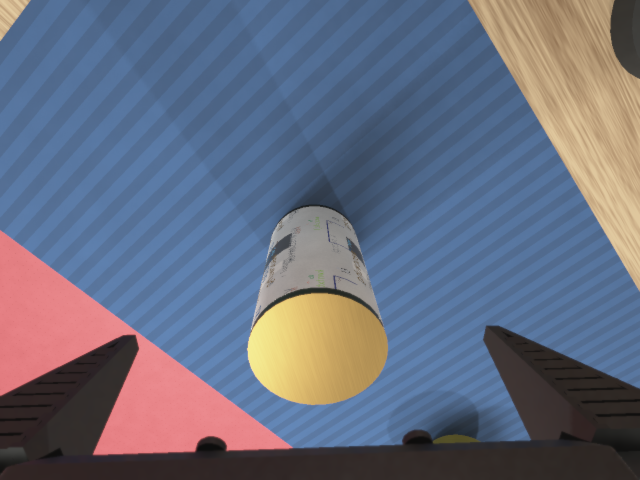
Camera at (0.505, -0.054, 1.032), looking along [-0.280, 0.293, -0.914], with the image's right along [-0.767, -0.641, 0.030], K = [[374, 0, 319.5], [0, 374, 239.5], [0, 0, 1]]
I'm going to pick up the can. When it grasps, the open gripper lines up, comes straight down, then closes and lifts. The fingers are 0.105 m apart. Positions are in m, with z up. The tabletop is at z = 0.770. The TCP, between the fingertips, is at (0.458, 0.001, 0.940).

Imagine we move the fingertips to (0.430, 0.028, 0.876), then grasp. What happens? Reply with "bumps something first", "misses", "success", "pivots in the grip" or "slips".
success
